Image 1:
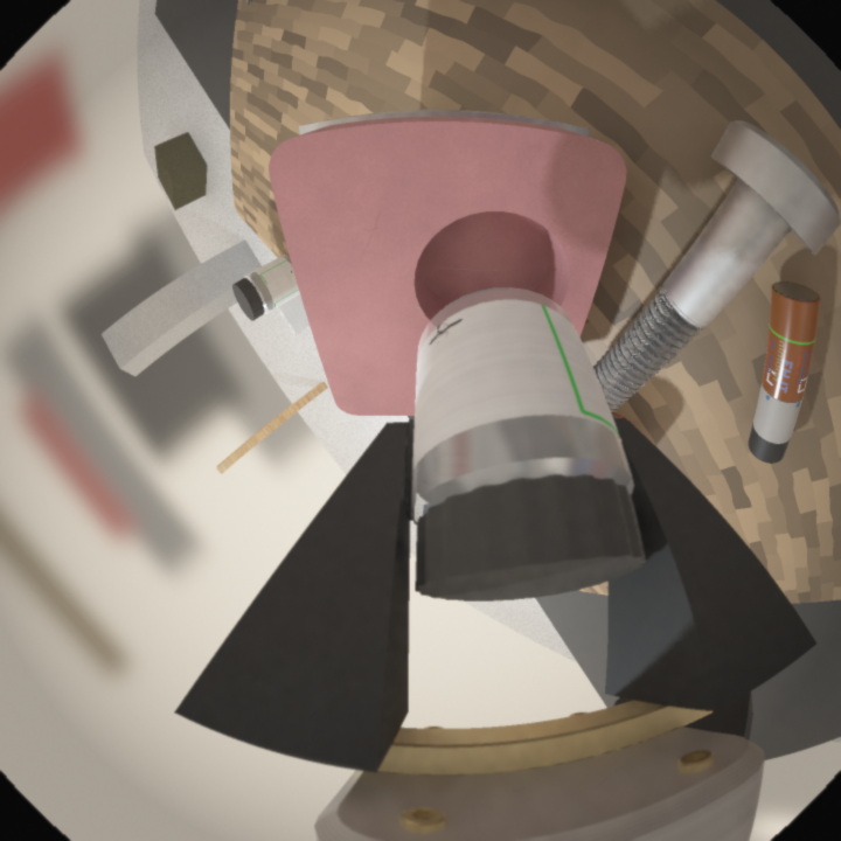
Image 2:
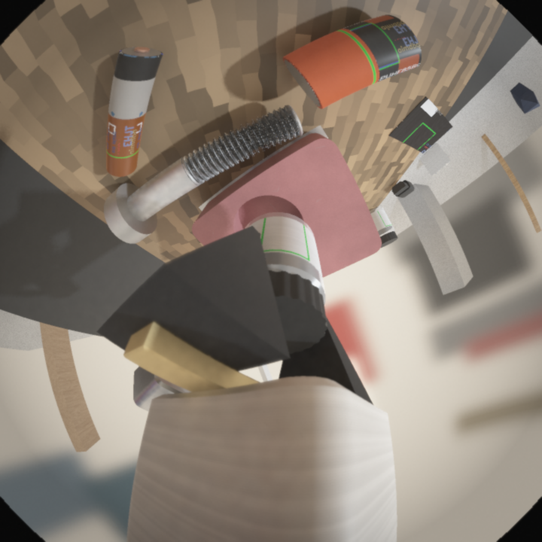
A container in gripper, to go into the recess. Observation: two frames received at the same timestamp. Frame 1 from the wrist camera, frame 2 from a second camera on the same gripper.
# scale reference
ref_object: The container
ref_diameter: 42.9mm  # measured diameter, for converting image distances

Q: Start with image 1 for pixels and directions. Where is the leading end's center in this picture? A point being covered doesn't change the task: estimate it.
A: (498, 352)

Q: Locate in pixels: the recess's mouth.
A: (493, 285)

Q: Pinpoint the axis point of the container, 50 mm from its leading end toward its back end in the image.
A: (526, 539)

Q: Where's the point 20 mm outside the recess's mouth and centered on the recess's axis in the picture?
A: (504, 324)

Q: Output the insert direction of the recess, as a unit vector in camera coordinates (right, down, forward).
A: [0.03, -0.80, 0.60]

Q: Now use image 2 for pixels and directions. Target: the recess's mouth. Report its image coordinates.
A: (268, 228)

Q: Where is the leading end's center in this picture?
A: (277, 243)

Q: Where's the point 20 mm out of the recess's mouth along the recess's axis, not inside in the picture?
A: (267, 245)

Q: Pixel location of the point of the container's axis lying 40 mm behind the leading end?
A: (275, 294)

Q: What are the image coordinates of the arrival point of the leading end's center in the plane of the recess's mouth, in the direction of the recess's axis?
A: (278, 224)

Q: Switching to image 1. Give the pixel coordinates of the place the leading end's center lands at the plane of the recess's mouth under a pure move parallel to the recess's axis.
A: (488, 304)

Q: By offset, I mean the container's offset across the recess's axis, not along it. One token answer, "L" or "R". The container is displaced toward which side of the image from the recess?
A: L

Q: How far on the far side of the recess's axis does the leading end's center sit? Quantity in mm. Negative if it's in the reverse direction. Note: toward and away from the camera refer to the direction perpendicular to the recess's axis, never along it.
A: 6.4

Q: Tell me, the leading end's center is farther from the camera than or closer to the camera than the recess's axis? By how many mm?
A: farther, 6.4 mm

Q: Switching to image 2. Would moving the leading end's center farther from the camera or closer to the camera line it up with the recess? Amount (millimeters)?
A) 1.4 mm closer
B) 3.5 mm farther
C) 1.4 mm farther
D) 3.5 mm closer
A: B

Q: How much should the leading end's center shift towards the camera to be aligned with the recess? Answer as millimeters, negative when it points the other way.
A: -3.5
